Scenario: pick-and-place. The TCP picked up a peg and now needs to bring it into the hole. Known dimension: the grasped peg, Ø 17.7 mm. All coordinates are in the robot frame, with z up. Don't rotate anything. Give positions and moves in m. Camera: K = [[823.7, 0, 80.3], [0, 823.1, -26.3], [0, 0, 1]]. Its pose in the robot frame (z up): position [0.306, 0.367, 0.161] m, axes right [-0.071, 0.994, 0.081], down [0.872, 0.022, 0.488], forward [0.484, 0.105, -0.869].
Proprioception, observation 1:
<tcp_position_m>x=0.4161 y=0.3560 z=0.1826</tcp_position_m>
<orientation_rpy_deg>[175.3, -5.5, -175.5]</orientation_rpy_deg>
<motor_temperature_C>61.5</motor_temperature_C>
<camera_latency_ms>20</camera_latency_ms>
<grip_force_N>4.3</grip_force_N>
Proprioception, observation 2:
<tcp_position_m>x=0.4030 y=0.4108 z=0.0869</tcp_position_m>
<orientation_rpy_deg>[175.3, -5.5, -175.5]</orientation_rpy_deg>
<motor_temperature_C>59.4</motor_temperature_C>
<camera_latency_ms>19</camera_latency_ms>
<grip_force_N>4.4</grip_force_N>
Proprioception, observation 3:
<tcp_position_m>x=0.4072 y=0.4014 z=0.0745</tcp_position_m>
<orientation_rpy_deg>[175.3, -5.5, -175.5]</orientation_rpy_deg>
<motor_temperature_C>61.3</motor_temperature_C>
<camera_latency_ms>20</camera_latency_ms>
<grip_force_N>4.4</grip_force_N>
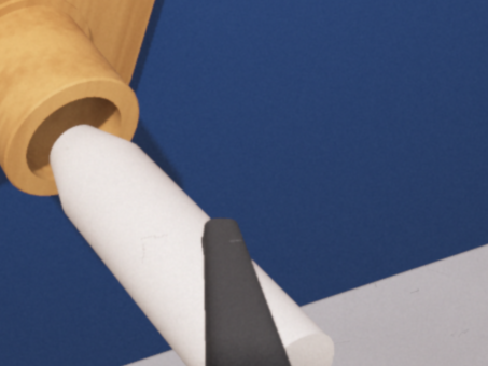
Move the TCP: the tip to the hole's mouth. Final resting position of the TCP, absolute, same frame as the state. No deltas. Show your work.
Now at x=0.4072 y=0.4014 z=0.0745
Move by x=-0.0019 y=-0.0002 z=-0.0007
x: 0.4072 - 0.0019 = 0.4053
y: 0.4014 - 0.0002 = 0.4012
z: 0.0745 - 0.0007 = 0.0738
Answer: x=0.4053 y=0.4012 z=0.0738
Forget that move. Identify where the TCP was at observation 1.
x=0.4161 y=0.3560 z=0.1826
